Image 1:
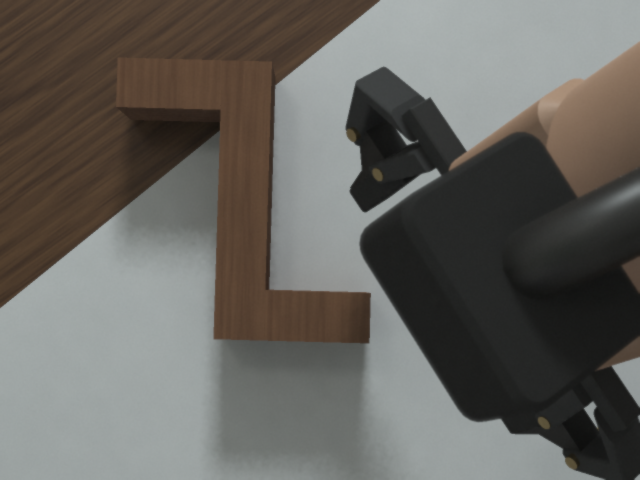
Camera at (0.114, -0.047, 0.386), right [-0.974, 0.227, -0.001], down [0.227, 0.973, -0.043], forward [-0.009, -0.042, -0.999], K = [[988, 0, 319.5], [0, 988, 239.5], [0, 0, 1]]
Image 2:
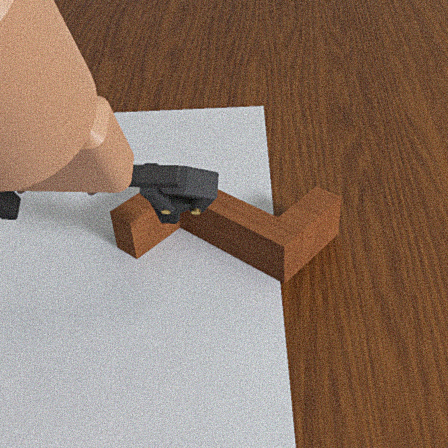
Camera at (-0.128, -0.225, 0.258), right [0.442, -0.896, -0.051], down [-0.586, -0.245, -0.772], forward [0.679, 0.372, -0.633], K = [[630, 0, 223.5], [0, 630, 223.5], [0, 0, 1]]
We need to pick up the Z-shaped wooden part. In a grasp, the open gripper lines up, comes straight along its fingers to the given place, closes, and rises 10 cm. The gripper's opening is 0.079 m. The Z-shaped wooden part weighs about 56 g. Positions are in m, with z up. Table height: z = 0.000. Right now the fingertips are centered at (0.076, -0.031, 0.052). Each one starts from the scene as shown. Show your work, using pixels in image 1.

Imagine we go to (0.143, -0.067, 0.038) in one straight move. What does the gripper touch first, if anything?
Path of the gripper's tip: (442, 302) to (228, 246)
Height above the table: 0.052 m to 0.038 m
Nothing is in the way.
Answer: Nothing

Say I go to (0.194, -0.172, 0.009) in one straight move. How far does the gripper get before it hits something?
Path of the gripper's tip: (442, 302) to (45, 14)
Height above the table: 0.052 m to 0.009 m
After 0.088 m, a finger hits the Z-shaped wooden part at (194, 59).
Answer: About 0.088 m

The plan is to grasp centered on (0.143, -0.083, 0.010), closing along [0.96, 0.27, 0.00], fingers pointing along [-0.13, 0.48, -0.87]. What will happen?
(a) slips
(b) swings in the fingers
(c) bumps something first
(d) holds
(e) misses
Open fingertips: (135, 257) and (317, 158)
Their height above the table: 0.010 m
Way in: clear.
The fingers overlap it by 0.025 m from their tips.
Width at the pads: 0.027 m
Once gripped, the pads press on it head-on.
Weight: about 56 g
Center of mass: (245, 202)
The pads can hold that.
Answer: d

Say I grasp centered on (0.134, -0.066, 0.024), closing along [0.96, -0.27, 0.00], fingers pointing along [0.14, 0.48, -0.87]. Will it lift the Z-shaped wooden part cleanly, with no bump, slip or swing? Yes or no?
Open fingertips: (149, 238) and (364, 248)
Their height above the table: 0.024 m
Way in: clear.
The fingers overlap it by 0.008 m from their tips.
Width at the pads: 0.018 m
Once gripped, the pads press on it head-on.
Weight: about 56 g
Center of mass: (245, 202)
The pads can hold that.
Answer: Yes

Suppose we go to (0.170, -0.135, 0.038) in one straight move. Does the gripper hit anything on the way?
Path of the gripper's tip: (442, 302) to (111, 77)
Height above the table: 0.052 m to 0.038 m
Nothing is in the way.
Answer: No.

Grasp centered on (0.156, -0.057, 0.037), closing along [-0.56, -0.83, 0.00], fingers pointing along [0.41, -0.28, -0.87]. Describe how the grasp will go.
Open fingertips: (157, 387) and (238, 178)
Their height above the table: 0.037 m
Way in: clear.
Between the pads: nothing. They close 0.007 m short of it.
Answer: The fingers miss it, and close on air.
